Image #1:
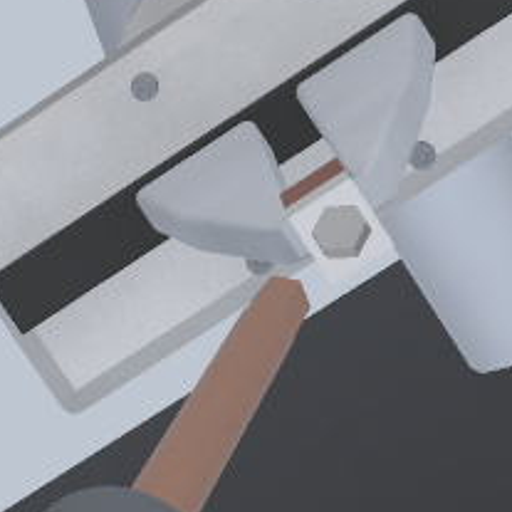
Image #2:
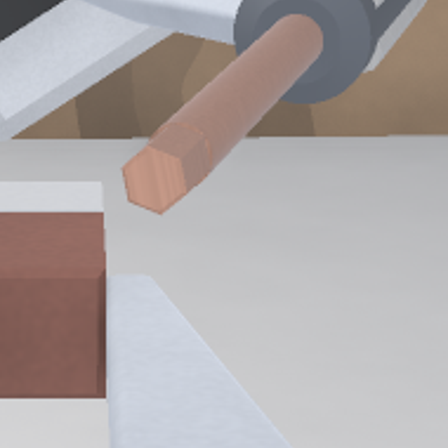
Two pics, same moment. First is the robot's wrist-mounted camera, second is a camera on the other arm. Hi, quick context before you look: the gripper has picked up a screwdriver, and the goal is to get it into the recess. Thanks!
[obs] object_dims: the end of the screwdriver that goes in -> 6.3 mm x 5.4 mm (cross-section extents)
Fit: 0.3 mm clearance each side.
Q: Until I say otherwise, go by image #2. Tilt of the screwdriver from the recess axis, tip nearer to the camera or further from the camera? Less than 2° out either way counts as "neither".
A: neither
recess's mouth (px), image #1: (341, 232)
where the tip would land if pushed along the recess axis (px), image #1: (275, 274)
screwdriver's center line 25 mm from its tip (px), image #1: (237, 378)
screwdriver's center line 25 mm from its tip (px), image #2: (214, 121)
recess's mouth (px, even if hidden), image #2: (47, 240)
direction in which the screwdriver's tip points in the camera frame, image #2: [-0.27, 0.15, -0.95]

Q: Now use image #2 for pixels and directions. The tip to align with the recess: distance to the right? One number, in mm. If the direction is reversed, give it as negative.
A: -9
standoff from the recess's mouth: 18 mm
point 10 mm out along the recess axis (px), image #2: (49, 207)

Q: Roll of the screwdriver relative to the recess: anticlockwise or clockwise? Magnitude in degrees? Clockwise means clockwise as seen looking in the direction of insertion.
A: 11.7° clockwise

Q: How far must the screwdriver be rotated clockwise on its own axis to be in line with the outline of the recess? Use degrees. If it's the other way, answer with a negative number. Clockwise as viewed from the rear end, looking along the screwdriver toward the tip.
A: -11.7

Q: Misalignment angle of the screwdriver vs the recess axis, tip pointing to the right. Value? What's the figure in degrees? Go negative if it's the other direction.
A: -15.9

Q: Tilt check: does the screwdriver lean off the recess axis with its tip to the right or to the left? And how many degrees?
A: 15.9° left
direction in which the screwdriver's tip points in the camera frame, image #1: [0.27, -0.35, 0.90]
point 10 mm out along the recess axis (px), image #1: (347, 244)
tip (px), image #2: (153, 181)
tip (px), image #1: (283, 300)
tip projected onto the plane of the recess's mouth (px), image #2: (161, 239)

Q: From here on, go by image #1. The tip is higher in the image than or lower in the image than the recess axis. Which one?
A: lower

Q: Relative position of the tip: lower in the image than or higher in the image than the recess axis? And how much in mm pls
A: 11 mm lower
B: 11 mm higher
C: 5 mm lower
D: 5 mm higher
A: C
